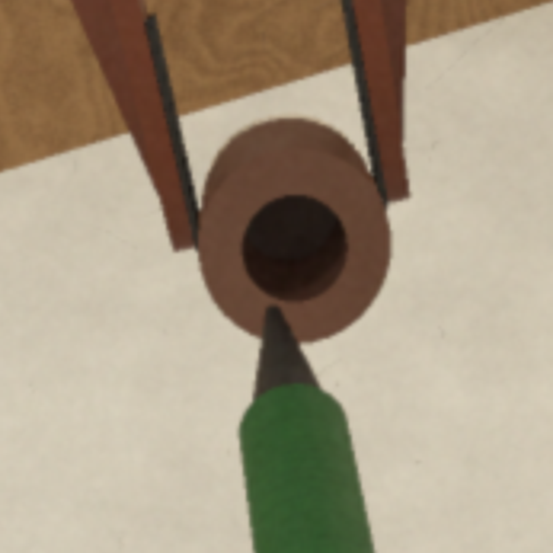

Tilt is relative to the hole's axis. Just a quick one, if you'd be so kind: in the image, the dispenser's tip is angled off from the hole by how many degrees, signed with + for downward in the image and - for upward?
-17°

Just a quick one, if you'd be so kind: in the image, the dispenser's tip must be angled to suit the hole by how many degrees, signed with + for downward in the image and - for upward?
+17°

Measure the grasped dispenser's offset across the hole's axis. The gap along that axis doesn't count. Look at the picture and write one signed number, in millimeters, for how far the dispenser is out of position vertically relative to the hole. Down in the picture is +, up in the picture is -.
+5.3 mm

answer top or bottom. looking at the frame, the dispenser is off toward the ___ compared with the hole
bottom

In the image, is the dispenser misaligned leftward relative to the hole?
Yes

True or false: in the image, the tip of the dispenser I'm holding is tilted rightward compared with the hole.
False

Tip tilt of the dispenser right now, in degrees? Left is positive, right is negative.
+4°

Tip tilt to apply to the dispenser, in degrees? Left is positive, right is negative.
-4°
